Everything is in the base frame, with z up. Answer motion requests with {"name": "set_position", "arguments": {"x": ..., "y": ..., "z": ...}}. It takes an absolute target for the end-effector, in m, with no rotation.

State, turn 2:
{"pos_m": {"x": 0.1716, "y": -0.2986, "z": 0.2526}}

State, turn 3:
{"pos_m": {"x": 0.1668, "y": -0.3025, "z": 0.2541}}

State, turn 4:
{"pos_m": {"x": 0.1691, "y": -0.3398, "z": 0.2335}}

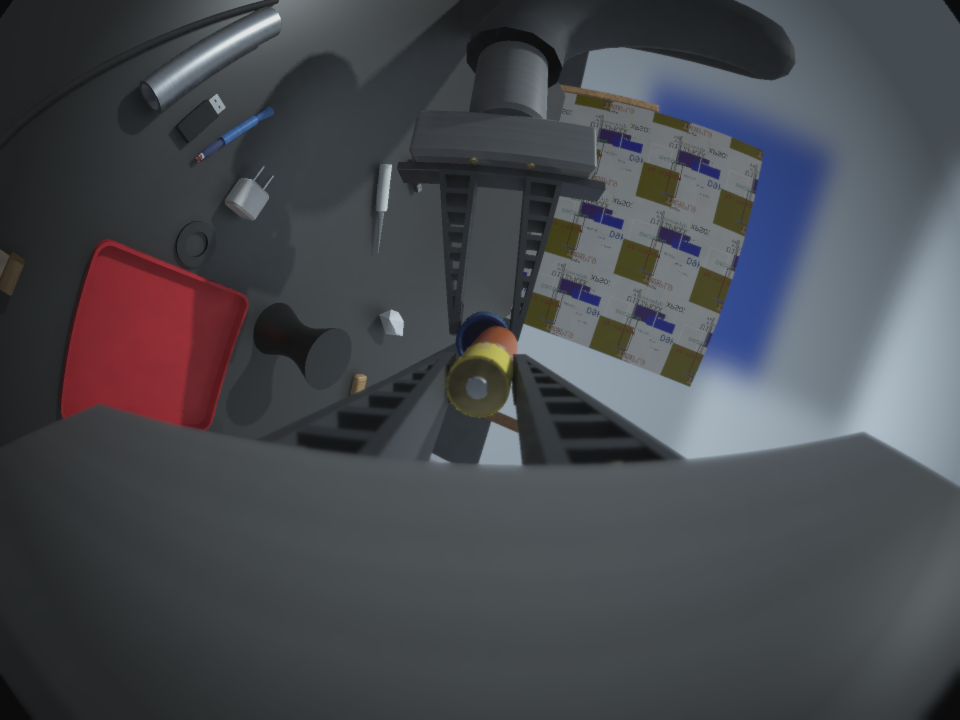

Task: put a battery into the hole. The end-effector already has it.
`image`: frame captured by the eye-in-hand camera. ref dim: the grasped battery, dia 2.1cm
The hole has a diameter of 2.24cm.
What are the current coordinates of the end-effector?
{"x": 0.1691, "y": -0.3398, "z": 0.2335}

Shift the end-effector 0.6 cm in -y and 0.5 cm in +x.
{"name": "set_position", "arguments": {"x": 0.1741, "y": -0.3458, "z": 0.2335}}

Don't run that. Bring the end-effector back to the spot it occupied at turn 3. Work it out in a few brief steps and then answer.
Now at {"x": 0.1691, "y": -0.3398, "z": 0.2335}
Move by {"x": -0.0023, "y": 0.0373, "z": 0.0206}
x: 0.1691 - 0.0023 = 0.1668
y: -0.3398 + 0.0373 = -0.3025
z: 0.2335 + 0.0206 = 0.2541
Answer: {"name": "set_position", "arguments": {"x": 0.1668, "y": -0.3025, "z": 0.2541}}
